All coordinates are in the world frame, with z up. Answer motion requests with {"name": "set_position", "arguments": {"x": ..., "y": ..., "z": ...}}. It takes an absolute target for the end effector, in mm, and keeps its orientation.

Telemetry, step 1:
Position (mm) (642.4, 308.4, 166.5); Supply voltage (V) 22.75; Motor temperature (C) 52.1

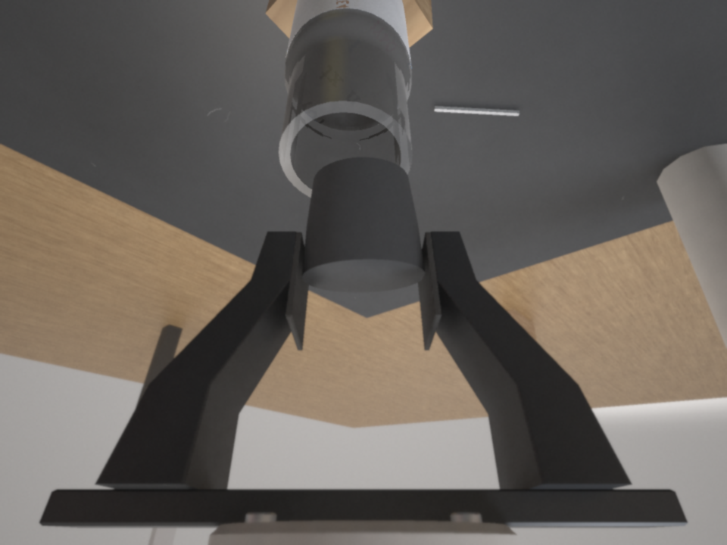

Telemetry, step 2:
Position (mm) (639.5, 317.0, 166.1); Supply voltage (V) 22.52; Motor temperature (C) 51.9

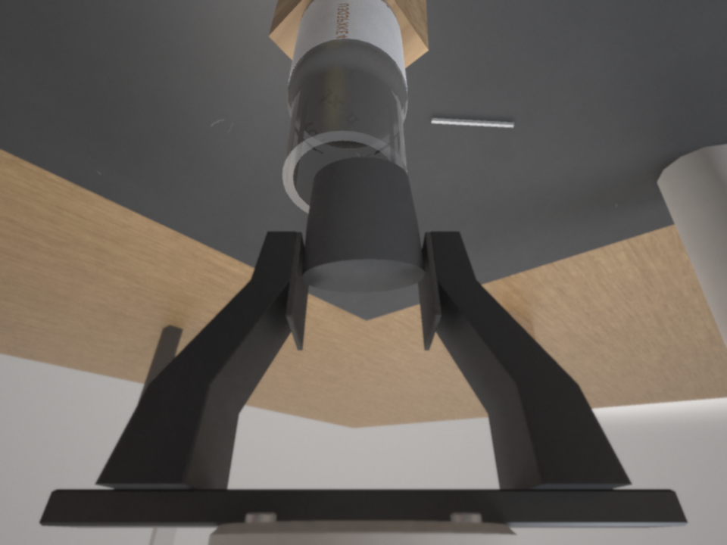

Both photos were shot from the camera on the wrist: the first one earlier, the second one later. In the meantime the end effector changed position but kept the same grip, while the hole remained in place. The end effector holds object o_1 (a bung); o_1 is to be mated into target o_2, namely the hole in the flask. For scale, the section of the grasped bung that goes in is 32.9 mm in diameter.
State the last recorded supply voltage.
22.52 V
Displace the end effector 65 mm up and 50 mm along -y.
{"name": "set_position", "arguments": {"x": 639.5, "y": 267.0, "z": 231.1}}
